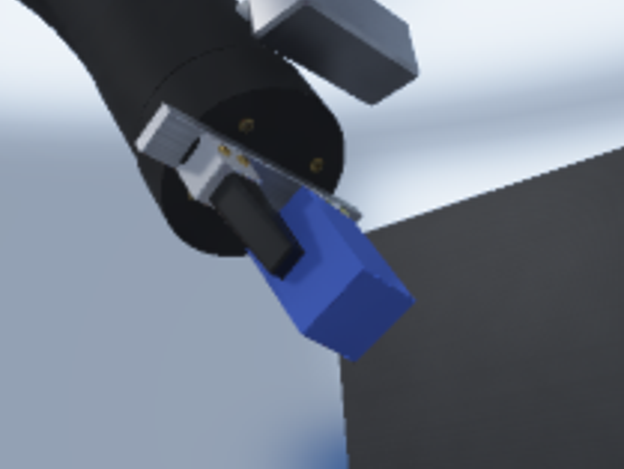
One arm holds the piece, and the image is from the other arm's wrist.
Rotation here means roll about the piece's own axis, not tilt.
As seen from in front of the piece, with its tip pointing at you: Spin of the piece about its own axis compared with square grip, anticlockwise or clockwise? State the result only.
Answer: Clockwise

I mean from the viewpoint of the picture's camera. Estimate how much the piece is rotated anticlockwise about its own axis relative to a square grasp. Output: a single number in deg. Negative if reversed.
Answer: -5

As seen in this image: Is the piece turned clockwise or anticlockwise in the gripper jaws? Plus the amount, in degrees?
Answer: Clockwise, 5°
